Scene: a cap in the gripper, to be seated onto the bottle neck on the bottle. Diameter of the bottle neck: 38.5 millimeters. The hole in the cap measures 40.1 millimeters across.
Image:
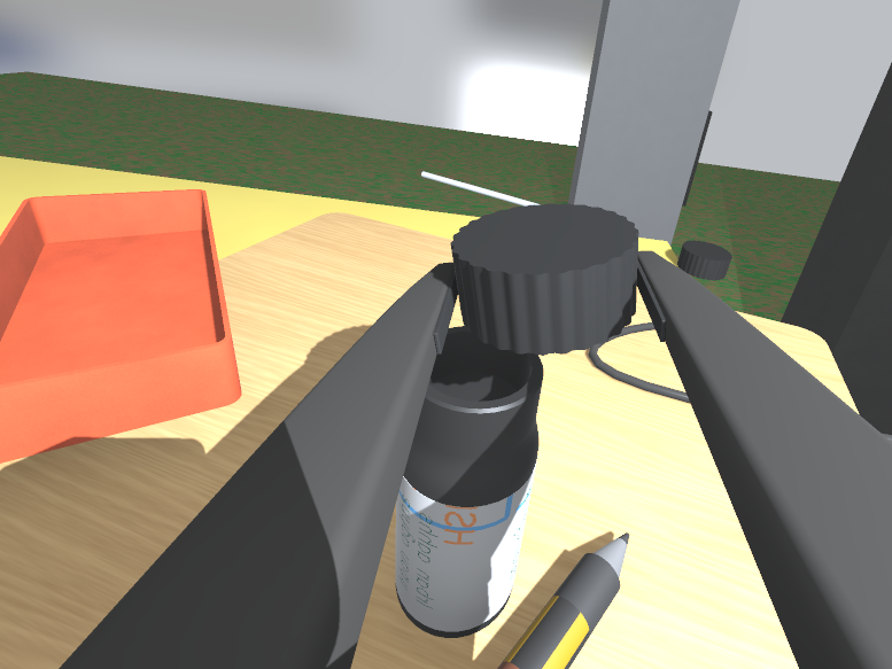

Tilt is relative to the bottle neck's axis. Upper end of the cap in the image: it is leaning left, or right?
left
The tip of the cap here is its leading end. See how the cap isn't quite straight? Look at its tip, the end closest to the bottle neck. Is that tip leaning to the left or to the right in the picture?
Right
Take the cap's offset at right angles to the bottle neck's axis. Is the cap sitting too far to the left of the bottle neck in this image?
No
